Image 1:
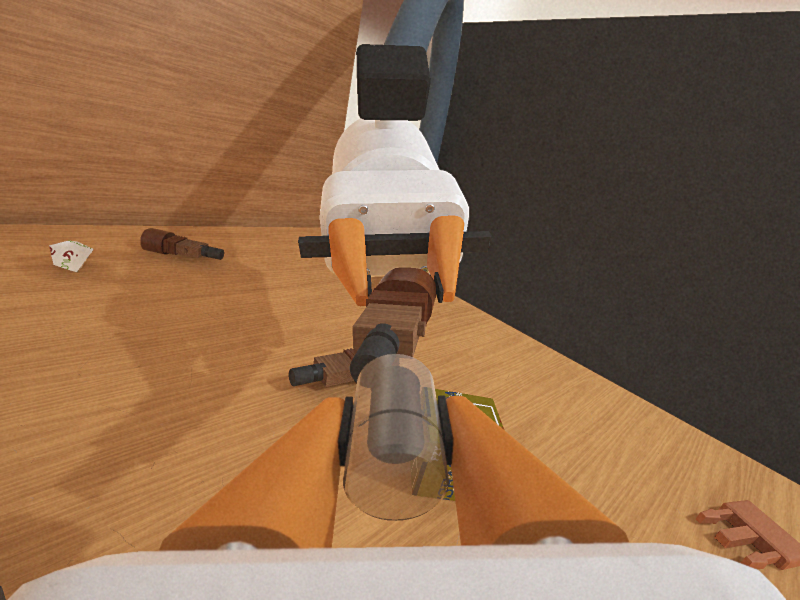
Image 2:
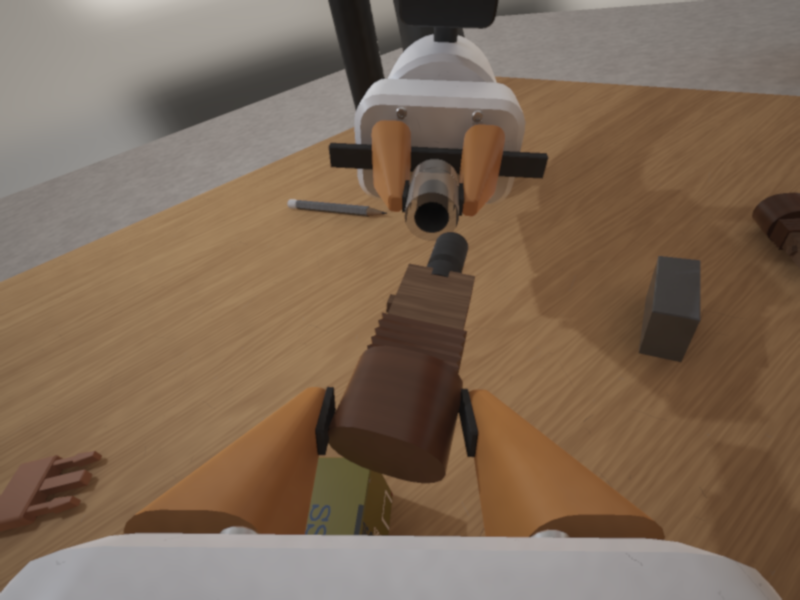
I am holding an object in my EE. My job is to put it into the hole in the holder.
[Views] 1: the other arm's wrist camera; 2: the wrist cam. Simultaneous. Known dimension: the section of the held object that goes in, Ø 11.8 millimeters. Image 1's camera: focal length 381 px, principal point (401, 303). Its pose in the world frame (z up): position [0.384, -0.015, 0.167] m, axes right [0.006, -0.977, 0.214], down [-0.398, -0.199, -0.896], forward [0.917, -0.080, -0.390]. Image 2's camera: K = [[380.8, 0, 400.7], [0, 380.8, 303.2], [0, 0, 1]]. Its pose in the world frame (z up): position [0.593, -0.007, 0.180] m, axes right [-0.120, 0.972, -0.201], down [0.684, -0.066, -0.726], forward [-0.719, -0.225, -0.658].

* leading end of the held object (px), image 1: (368, 371)
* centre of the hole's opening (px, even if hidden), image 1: (395, 386)
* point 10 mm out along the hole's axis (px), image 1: (395, 365)
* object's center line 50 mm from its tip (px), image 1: (398, 311)
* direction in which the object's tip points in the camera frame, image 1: [-0.17, 0.34, -0.93]
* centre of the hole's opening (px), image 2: (431, 217)
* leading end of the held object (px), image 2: (452, 245)
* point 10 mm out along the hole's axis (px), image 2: (430, 232)
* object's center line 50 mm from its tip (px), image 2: (416, 356)
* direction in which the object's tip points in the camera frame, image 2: [0.28, -0.70, 0.66]
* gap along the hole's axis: 12.0 mm
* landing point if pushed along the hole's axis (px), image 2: (452, 227)
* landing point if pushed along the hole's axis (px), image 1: (365, 397)
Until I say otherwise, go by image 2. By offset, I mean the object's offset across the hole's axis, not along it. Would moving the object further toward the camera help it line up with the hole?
Yes
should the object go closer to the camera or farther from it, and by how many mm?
closer to the camera, 3.9 mm
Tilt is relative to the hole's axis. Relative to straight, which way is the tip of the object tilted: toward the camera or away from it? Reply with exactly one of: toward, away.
toward
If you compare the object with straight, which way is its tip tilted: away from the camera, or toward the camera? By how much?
Toward the camera, 4 degrees
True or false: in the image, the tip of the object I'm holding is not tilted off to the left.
True
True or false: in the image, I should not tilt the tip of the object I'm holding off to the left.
False
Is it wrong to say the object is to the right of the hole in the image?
No
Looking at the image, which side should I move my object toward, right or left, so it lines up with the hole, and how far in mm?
Left, 7.8 mm
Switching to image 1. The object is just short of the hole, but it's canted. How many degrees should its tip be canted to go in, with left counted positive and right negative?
-11°
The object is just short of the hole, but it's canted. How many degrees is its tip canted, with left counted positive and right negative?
+11°
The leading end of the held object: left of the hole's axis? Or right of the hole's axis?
left
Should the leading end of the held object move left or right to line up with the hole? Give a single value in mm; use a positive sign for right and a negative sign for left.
7.8
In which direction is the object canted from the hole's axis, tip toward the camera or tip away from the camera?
toward
